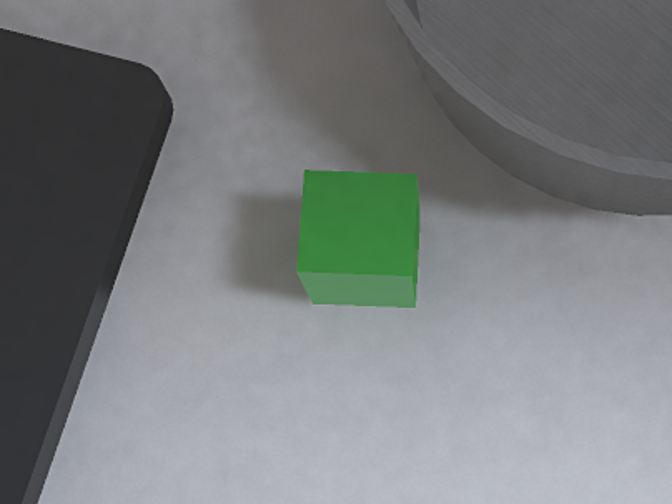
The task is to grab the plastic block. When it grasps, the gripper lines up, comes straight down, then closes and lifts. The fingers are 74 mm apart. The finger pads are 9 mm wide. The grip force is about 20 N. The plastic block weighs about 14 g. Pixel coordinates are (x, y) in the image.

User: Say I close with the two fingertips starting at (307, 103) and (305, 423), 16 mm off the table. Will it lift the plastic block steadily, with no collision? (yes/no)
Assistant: yes
